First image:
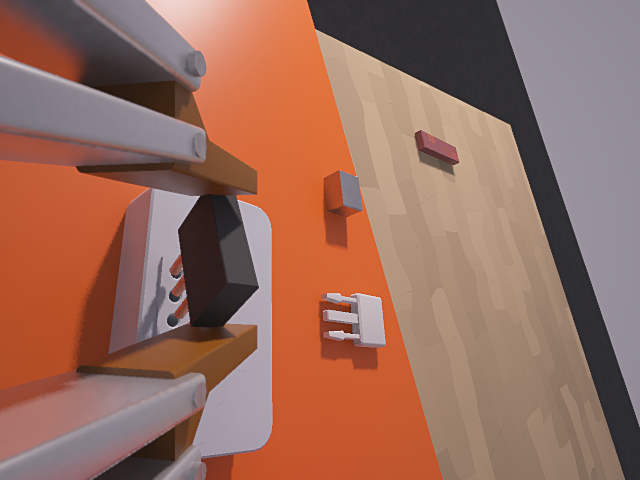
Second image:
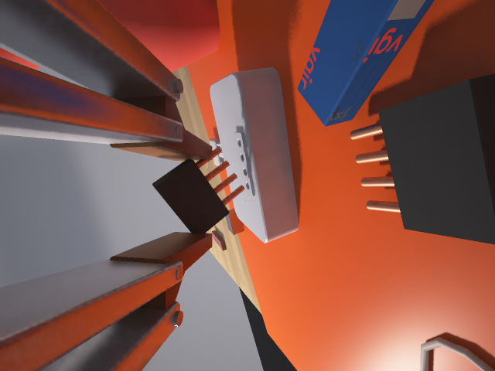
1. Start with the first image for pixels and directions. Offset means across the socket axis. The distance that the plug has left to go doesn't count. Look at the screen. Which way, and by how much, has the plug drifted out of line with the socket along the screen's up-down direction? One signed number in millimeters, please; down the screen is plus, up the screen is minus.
-1.1 mm
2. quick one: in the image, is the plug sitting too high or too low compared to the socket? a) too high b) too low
a
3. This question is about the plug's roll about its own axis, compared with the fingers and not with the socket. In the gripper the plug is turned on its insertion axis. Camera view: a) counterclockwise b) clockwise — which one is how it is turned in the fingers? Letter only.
b
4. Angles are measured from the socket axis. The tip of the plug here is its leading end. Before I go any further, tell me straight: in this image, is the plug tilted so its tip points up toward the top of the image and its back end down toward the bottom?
No
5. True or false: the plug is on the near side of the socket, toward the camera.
True
